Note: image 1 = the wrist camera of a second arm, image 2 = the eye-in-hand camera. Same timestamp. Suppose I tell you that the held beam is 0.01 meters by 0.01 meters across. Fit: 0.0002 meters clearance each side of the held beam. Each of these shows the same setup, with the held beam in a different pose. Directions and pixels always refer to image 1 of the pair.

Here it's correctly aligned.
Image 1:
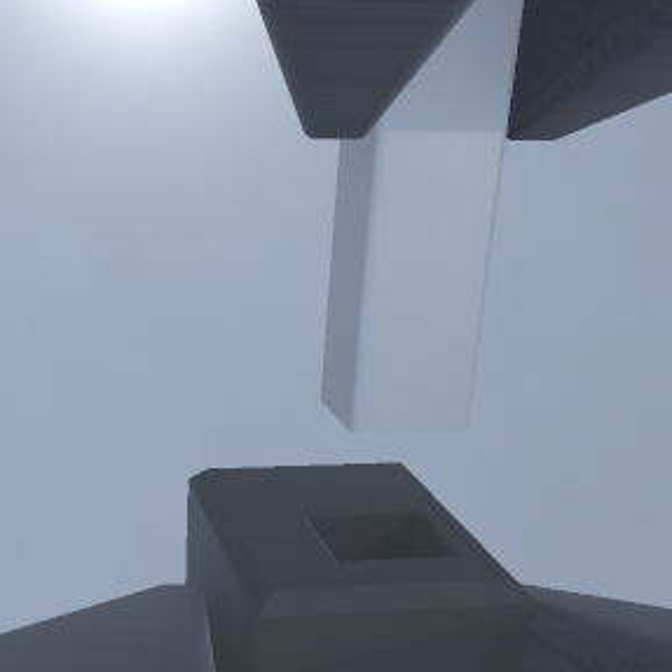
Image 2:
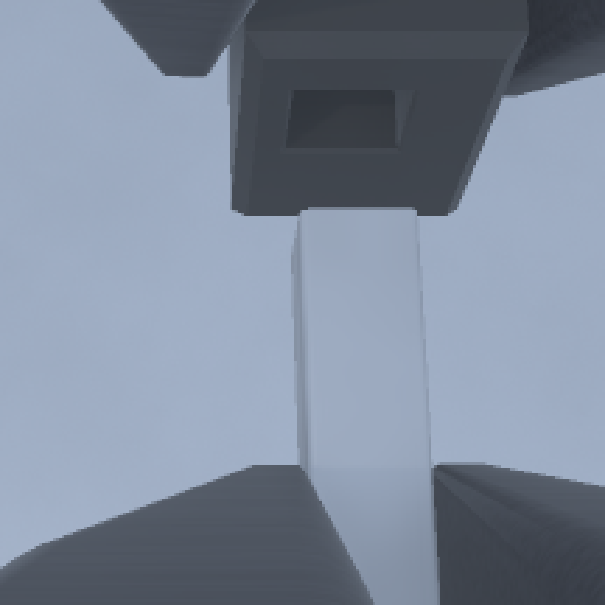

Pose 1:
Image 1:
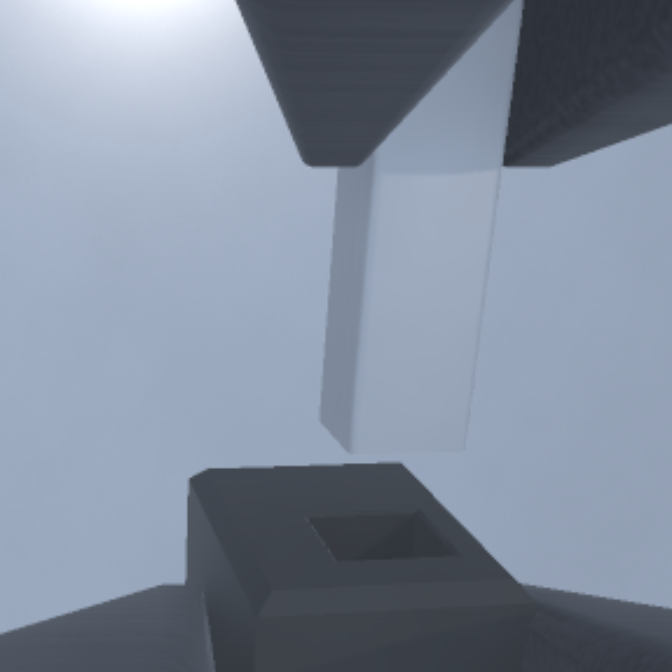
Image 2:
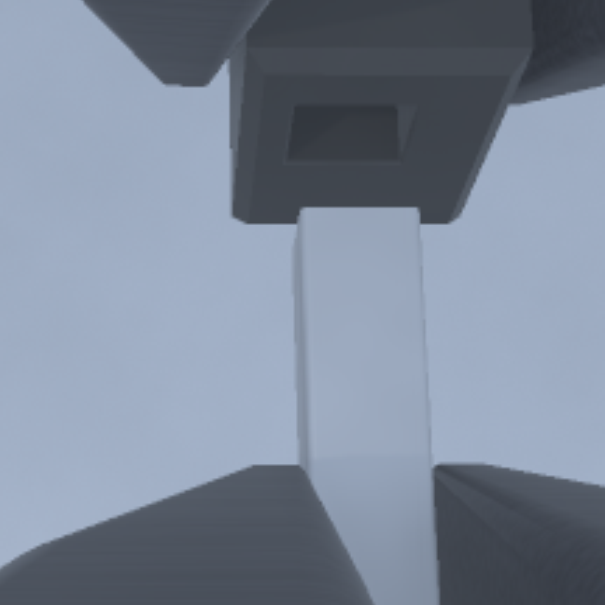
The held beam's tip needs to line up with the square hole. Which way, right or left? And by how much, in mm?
0.0 mm

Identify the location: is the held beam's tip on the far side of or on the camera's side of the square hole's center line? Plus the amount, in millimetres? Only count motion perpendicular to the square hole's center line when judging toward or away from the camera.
0.1 mm to the camera's side

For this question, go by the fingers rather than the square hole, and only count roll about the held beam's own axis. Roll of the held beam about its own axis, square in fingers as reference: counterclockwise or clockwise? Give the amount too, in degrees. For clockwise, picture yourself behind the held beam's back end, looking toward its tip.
0°

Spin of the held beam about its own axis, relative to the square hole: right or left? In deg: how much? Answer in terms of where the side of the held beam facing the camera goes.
0°

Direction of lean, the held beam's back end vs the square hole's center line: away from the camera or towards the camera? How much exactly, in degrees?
0°

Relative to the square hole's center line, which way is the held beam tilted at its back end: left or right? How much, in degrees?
0°

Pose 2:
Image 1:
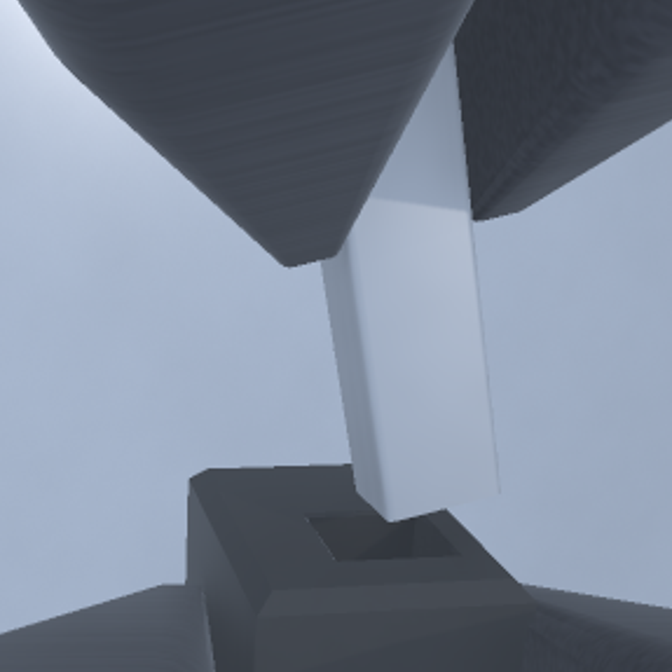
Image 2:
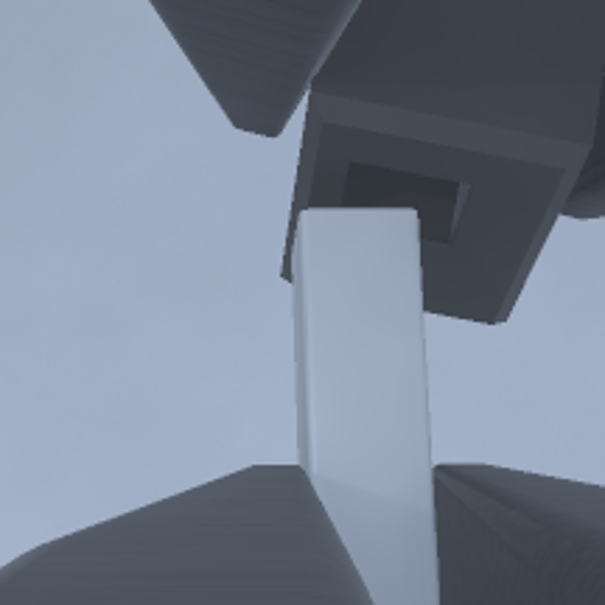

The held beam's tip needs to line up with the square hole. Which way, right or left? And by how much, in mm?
3.6 mm left

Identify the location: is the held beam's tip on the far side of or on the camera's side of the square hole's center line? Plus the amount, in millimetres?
1.0 mm to the far side

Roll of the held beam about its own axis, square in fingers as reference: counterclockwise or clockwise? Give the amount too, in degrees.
0°

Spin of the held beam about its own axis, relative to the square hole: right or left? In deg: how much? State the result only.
0°

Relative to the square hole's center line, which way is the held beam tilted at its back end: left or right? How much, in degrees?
13° left

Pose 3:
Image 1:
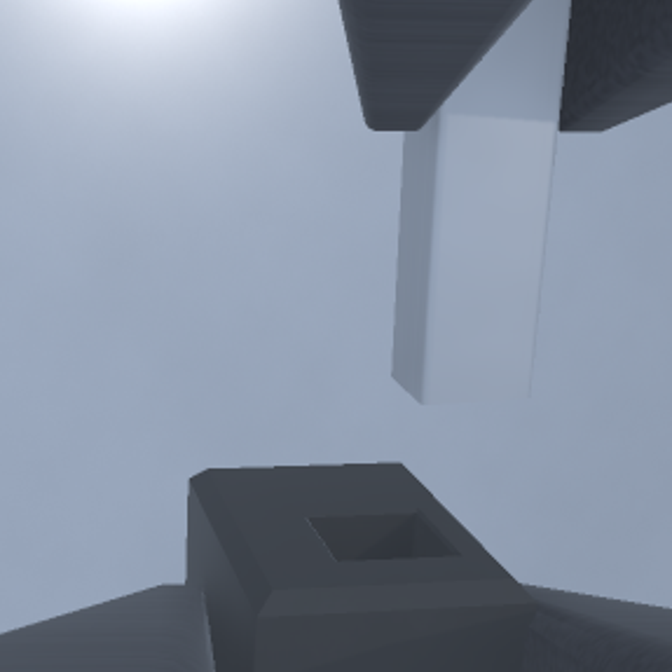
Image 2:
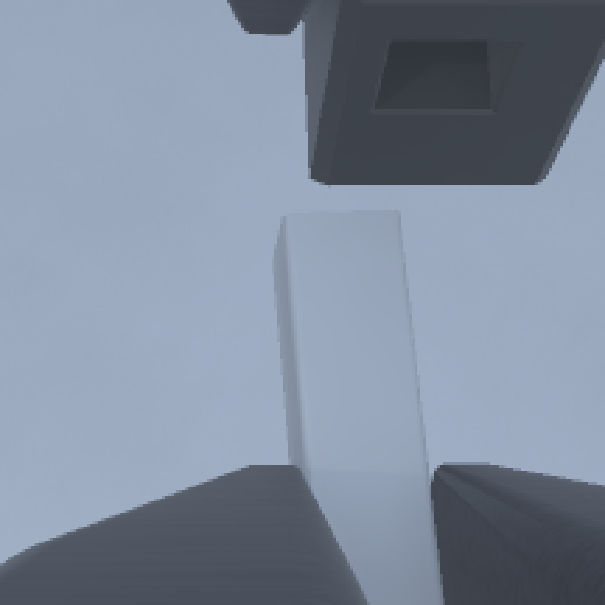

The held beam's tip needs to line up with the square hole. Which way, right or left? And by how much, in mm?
5.4 mm left

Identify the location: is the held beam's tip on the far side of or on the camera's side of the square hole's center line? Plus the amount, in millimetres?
10.6 mm to the far side

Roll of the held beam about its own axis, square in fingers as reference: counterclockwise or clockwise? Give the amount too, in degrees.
2° clockwise

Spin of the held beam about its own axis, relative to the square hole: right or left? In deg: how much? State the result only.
2° left

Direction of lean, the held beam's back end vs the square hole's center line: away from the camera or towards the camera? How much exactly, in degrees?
1° towards

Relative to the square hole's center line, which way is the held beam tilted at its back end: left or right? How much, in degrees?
3° left
